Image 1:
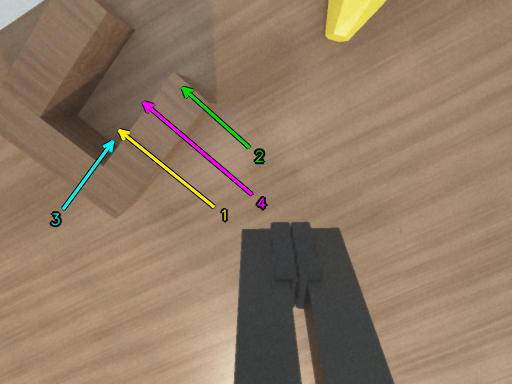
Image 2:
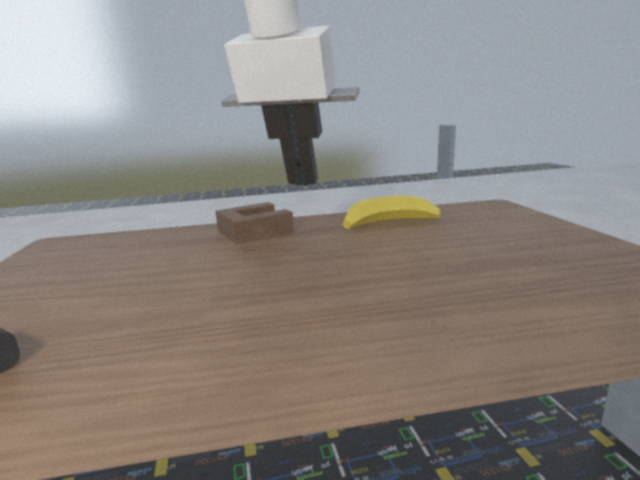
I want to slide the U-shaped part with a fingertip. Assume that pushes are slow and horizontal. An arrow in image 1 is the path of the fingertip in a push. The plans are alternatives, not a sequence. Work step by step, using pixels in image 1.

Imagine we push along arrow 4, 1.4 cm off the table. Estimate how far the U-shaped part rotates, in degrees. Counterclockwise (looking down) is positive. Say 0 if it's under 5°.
Center of mass: [103, 119]
Path: [251, 193] to [144, 103]
Looking along the push, its line passes 2.0 cm right of the center of mass.
Pushing on the right turns it counterclockwise.
Answer: 21

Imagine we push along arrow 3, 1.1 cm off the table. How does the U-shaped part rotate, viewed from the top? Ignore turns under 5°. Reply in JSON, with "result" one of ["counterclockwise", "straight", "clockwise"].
Center of mass: [103, 119]
Path: [63, 208] to [112, 142]
Looking along the push, its line passes 0.9 cm right of the center of mass.
Pushing on the right turns it counterclockwise.
Answer: {"result": "counterclockwise"}
